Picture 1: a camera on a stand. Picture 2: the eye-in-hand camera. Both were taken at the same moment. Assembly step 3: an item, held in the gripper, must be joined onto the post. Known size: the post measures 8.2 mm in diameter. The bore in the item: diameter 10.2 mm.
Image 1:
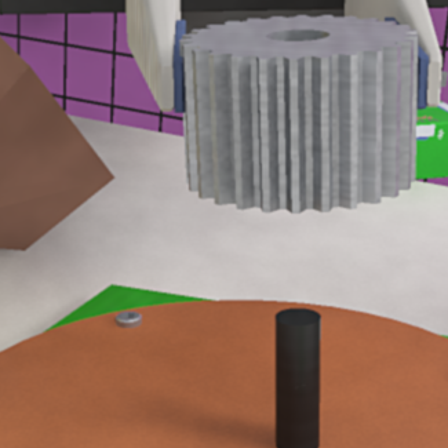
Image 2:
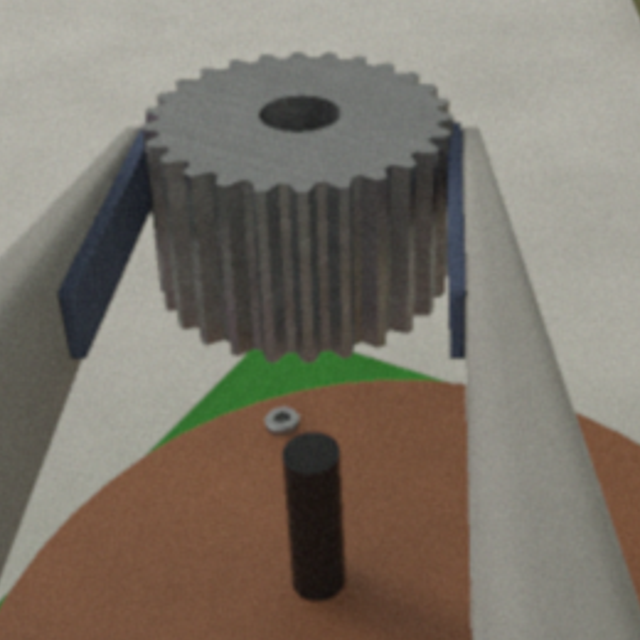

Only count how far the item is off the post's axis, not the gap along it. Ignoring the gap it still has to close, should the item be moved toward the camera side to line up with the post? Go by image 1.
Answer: No
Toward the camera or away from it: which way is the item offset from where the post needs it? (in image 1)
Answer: Toward
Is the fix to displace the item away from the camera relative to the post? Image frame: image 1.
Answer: Yes
